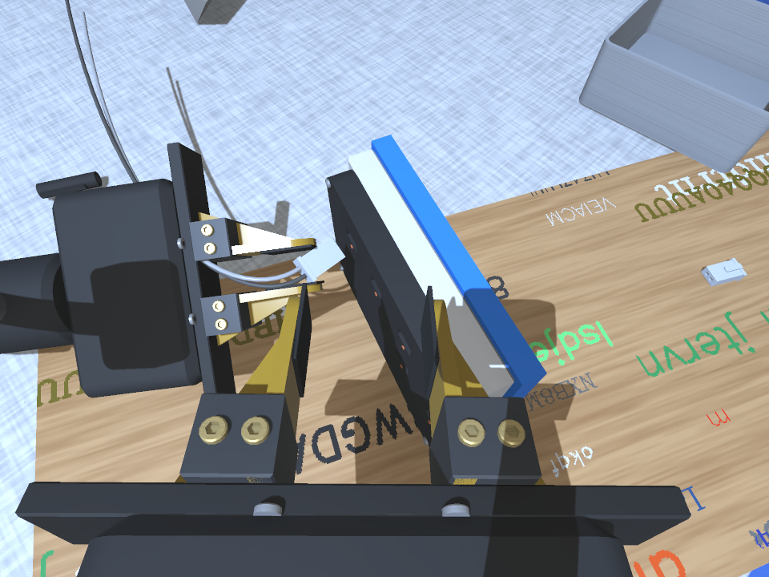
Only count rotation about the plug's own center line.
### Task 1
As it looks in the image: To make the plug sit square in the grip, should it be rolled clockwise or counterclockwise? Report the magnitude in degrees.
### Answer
8° clockwise
